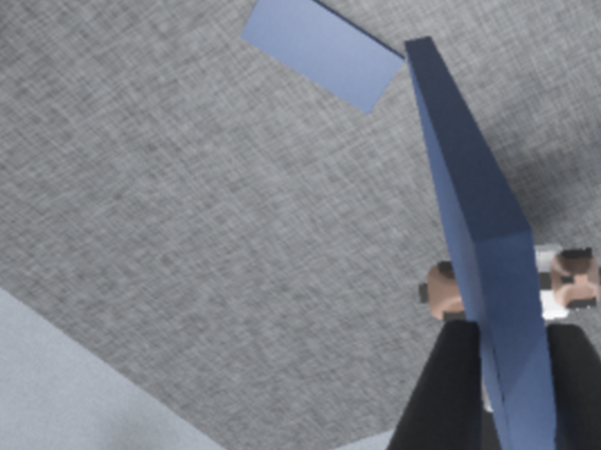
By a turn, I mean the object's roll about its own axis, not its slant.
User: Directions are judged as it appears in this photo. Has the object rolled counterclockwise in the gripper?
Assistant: Yes

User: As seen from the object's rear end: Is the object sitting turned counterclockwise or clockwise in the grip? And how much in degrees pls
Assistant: Counterclockwise, 12°

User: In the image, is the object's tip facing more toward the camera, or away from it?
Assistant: Away

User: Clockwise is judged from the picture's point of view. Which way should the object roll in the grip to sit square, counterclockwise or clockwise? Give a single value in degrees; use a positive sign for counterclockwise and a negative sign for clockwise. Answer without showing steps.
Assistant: -12
